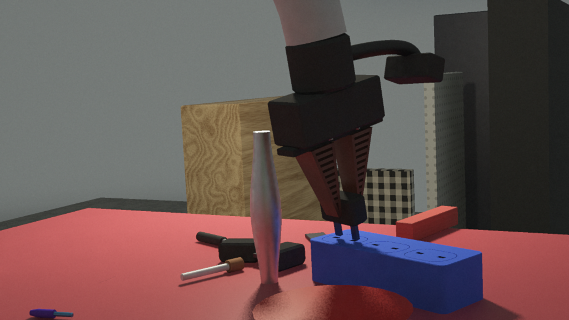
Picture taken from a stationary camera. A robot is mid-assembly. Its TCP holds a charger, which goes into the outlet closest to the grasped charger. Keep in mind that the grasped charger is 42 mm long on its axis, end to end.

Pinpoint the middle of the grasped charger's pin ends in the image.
(347, 237)
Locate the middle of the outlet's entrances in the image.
(344, 239)
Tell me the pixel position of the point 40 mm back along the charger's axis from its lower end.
(341, 197)
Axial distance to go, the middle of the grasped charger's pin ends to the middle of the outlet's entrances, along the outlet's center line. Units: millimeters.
2.5 mm
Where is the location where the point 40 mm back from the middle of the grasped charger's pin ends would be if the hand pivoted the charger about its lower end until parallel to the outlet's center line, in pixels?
(345, 195)
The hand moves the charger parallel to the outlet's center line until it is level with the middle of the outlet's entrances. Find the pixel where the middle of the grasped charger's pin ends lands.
(347, 240)
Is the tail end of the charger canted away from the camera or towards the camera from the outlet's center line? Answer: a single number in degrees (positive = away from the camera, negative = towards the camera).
-10
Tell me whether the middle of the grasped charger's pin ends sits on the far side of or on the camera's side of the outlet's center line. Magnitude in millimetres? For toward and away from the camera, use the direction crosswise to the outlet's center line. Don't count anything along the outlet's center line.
Can't tell exactly from this view: somewhere between 20.0 mm to the camera's side and 2.0 mm to the camera's side. I'd look again from closer, or from another side.
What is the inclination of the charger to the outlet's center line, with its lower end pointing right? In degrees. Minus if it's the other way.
6
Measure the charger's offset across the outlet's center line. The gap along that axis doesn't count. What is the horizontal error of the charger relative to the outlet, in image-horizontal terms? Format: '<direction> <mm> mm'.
right 2.8 mm
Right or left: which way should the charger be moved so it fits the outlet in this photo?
left
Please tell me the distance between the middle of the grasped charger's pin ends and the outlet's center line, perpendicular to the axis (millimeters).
5.3 mm
